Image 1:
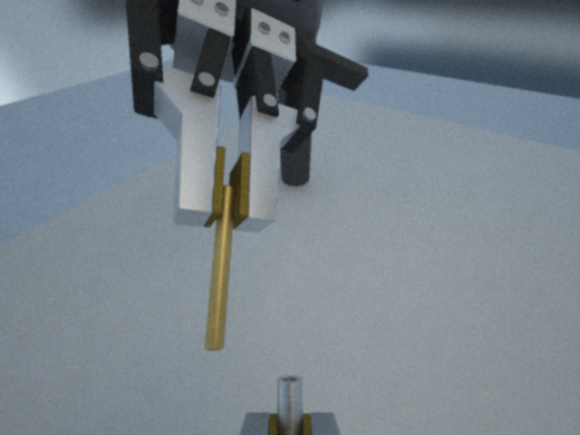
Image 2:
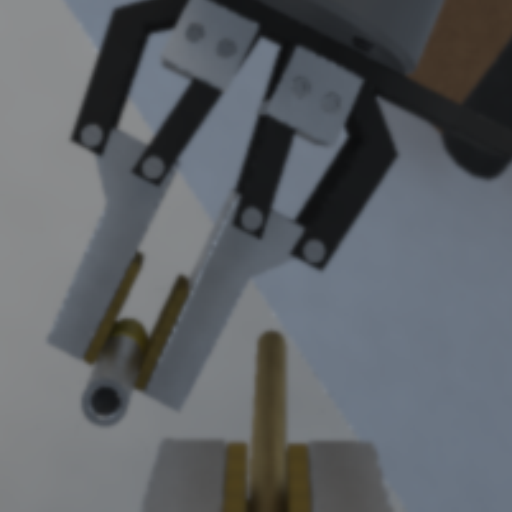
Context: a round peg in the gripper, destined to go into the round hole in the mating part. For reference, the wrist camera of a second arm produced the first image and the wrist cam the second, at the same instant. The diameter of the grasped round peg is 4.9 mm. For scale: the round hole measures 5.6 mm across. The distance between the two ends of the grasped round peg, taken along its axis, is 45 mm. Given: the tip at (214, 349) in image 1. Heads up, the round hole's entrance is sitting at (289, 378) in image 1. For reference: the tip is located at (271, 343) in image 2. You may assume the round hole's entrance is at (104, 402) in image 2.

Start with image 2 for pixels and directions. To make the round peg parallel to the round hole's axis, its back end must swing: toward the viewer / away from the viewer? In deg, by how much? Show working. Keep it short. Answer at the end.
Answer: Tip at (271, 343)
30 mm back along its center line: (268, 469)
If it were straight, that would be at (271, 469)
The difference has a component of 0.7 px away from the viewer
At about 7.85 px/mm, that's 0.7 / 7.85 = 0.1 mm
Its back end leans asin(0.1 / 30) = 0° that way
Answer: 0°

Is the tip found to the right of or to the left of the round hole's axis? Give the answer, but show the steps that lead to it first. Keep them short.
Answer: Tip at (271, 343), round hole at (104, 402)
Gap along the axis ≈ 15.2 mm
Pushed straight in, it lands at (271, 300)
Its miss has a component of 143.7 px to the right
Scale that way ≈ 5.27 px/mm
Offset = 143.7 / 5.27 = 27.3 mm
Answer: Right

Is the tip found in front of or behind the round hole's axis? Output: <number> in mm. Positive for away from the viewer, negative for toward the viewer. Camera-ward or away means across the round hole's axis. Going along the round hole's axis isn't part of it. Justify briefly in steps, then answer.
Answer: Image 2: tip at (271, 343), round hole at (104, 402)
Image 1: tip at (214, 349), round hole at (289, 378)
Let g be the gap along the axis, d the offset away from image 2's camera, and s the offset to the right in image 2
s ≈ 27.3 mm
In image 2 it looks -15.8 mm out along the axis: 0.54 g + 0.83 d - 0.12 s = -15.8
In image 1 it looks 6.5 mm out along the axis: 0.97 g + 0.25 d - 0.07 s = 6.5
Solving: g = 15.1 mm, d = -24.9 mm
Answer: -24.9

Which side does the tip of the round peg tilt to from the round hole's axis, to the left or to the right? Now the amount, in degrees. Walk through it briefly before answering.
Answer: Tip at (271, 343)
30 mm back along its center line: (268, 469)
If it were straight, that would be at (271, 469)
The difference has a component of 3.0 px to the left
At about 7.66 px/mm, that's 3.0 / 7.66 = 0.4 mm
Its back end leans asin(0.4 / 30) = 1° that way, so its tip points to the right
Answer: Right, 1°
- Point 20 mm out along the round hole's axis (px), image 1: (289, 318)
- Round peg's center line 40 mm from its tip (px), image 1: (226, 202)
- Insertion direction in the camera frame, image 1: [0.00, 0.96, -0.27]
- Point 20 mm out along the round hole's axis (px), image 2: (77, 478)
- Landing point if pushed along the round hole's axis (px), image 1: (209, 417)

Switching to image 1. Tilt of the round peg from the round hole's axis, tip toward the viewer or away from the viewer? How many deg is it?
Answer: 0°

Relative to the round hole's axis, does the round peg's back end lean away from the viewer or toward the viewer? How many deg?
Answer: 0°
